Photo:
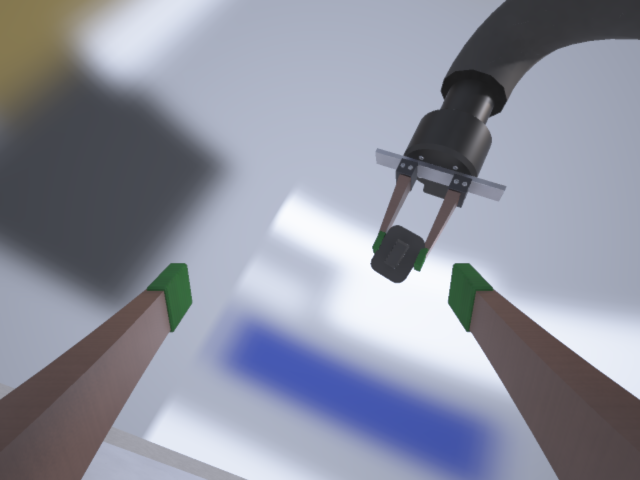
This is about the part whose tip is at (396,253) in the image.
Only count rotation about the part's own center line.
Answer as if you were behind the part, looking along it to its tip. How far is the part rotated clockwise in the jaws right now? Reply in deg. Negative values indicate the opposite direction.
-9

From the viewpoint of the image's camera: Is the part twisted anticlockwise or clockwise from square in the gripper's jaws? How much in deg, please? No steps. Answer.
clockwise, 9 degrees

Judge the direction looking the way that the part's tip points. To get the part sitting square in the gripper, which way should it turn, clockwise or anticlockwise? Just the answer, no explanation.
clockwise

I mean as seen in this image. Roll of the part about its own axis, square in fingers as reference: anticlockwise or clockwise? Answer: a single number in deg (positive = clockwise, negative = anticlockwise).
9
